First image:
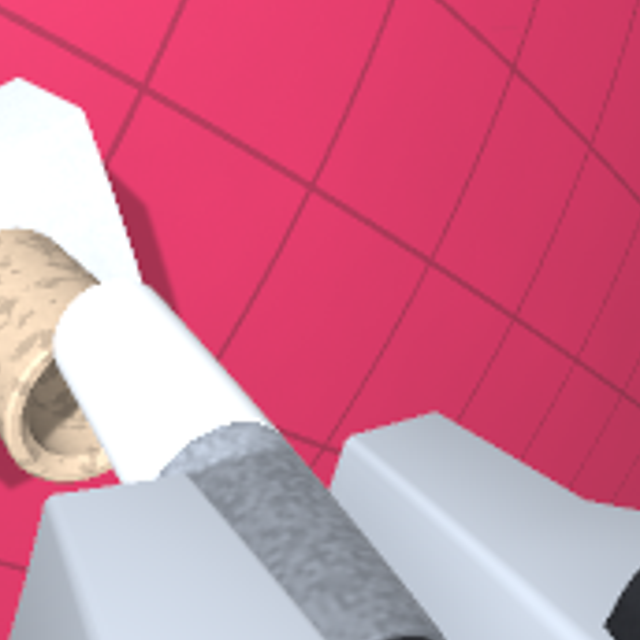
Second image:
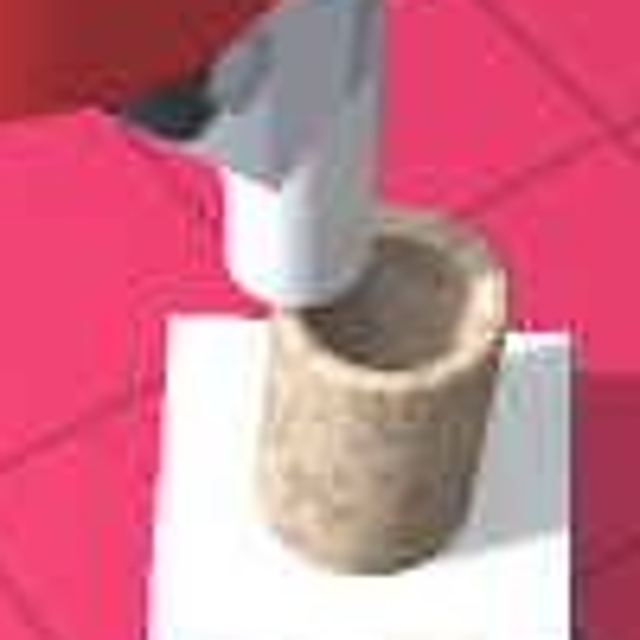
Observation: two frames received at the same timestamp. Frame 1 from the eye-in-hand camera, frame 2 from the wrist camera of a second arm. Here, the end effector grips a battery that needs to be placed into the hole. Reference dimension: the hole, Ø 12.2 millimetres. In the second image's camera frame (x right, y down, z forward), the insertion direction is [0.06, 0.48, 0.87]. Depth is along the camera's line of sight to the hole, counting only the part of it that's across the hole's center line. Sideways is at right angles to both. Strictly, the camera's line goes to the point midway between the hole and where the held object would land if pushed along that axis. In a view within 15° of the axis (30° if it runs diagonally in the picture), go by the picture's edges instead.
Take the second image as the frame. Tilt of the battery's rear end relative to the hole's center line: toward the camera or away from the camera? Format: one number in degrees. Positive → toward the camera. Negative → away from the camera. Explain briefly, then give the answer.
If it were straight, the battery would be seen about 39° from end-on
It's seen about 33° from end-on
Its rear end leans 39 - 33 = 6° toward the camera, so its leading end points away from the camera
=> 6
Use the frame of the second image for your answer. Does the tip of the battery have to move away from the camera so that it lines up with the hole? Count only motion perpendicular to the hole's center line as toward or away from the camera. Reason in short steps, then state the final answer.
The second image: leading end at [298, 246], hole at [392, 293]
The first image: leading end at [110, 334], hole at [94, 406]
Let g be the gap along the axis, d the offset away from the second image's camera, and s the offset to the right in the second image
s ≈ -7.1 mm
In the second image it looks 2.5 mm out along the axis: 0.63 g + 0.78 d + 0.02 s = 2.5
In the first image it looks 4.9 mm across the axis (right is positive): 0.94 d - 0.33 s = 4.9
Solving: g = 0.8 mm, d = 2.7 mm
=> no
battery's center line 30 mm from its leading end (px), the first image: [256, 547]
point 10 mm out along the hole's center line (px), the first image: [143, 465]
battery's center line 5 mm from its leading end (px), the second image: [298, 208]
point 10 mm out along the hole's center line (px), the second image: [406, 201]
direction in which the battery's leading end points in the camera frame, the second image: [0.13, 0.38, 0.92]
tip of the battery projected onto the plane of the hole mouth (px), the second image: [297, 253]
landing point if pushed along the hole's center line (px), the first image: [106, 330]
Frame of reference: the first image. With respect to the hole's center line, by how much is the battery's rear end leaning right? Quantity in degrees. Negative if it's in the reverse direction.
-5
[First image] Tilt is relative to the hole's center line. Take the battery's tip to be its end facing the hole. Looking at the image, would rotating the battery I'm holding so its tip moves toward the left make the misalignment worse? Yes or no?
No
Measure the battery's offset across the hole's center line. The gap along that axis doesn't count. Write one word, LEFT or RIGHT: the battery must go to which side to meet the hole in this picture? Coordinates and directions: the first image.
LEFT
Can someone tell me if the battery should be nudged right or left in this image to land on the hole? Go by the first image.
It should be nudged left.
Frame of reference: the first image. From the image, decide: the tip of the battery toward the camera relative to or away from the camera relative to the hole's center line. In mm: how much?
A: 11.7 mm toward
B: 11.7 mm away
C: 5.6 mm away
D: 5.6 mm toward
D
